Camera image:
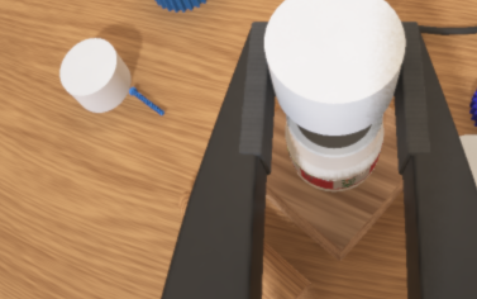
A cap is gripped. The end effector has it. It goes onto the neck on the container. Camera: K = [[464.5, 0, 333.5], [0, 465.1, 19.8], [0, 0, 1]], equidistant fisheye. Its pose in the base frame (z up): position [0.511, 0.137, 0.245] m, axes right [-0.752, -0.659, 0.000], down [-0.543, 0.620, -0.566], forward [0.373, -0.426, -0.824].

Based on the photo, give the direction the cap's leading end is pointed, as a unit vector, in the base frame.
[0.01, 0.00, -1.00]

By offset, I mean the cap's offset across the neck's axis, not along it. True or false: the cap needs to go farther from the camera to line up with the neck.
False

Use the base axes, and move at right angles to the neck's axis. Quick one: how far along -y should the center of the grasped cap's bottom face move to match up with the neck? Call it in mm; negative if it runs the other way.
-4.0

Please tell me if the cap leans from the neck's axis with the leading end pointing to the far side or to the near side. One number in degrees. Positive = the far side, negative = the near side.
0

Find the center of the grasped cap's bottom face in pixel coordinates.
[334, 78]

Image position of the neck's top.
[334, 110]

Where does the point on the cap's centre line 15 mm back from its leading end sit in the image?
[334, 51]

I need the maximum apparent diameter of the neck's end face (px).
94

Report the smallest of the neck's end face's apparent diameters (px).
85

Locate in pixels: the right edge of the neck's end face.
[381, 110]

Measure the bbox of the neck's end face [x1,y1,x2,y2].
[287, 69, 381, 155]

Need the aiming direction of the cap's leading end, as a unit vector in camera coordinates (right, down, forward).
[0.00, 0.56, 0.83]

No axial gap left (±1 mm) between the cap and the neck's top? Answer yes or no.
No

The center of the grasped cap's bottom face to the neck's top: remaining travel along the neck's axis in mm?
10.2 mm

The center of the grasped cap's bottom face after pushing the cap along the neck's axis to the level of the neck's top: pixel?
[334, 94]

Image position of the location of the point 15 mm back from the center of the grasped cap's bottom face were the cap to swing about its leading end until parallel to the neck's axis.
[334, 51]

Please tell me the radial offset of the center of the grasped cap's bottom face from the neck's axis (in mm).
5.3
